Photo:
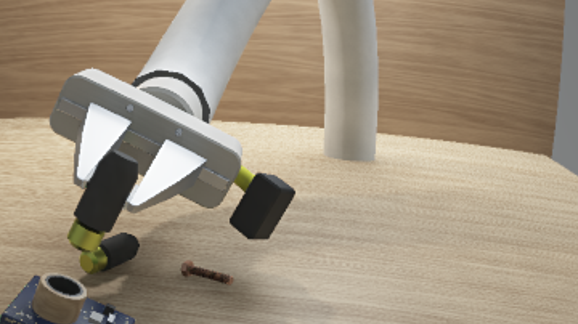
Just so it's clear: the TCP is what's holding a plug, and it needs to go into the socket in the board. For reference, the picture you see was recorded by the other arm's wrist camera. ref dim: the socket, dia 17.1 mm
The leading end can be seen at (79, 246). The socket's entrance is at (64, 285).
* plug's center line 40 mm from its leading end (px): (116, 174)
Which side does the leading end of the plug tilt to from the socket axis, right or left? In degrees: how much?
left, 5°
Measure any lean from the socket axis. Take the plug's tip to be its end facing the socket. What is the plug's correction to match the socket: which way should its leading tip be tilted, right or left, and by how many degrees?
Right, 5 degrees
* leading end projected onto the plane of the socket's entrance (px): (66, 282)
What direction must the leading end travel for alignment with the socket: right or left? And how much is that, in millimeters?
0 mm
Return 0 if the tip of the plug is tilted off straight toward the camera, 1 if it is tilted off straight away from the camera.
0
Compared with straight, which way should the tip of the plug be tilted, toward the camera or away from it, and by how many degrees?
Away from the camera, 6°
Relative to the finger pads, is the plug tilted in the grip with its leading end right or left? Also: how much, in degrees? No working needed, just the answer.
left, 1°
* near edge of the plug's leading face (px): (78, 250)
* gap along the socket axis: 21 mm
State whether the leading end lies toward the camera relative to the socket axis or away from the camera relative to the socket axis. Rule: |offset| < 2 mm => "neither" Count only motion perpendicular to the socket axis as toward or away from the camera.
away
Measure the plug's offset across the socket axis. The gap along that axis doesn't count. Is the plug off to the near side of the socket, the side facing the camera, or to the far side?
far
